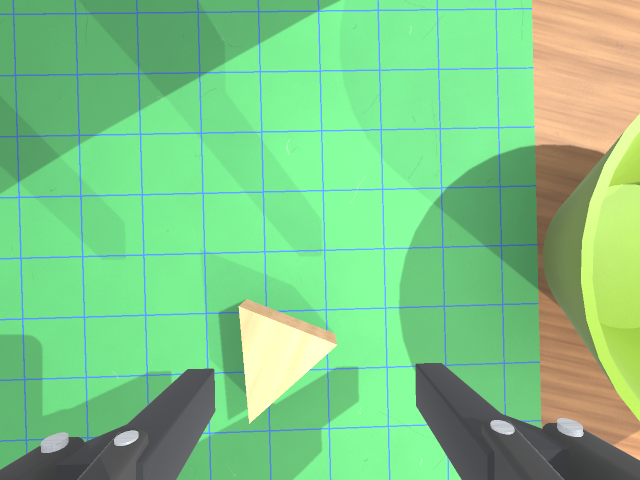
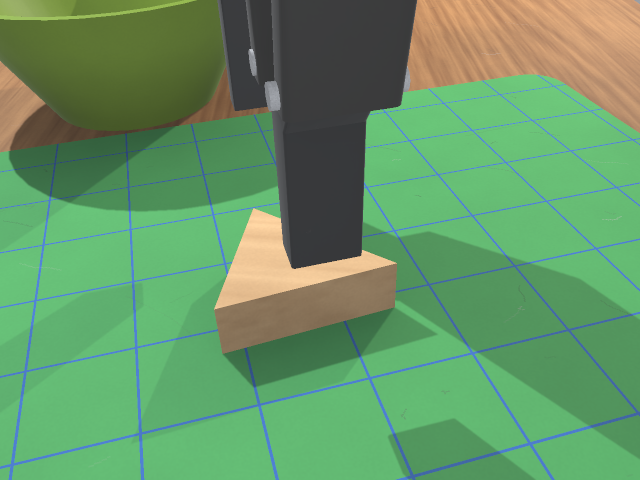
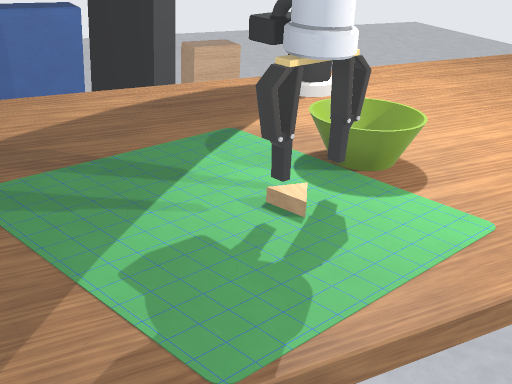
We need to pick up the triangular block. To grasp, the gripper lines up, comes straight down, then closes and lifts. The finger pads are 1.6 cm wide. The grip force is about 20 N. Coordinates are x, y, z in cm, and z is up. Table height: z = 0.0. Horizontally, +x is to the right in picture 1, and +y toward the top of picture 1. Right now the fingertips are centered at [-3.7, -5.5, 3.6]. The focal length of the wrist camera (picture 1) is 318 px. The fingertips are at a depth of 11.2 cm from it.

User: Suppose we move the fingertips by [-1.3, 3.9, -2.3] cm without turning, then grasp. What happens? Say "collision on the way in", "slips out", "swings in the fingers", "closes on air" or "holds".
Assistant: closes on air
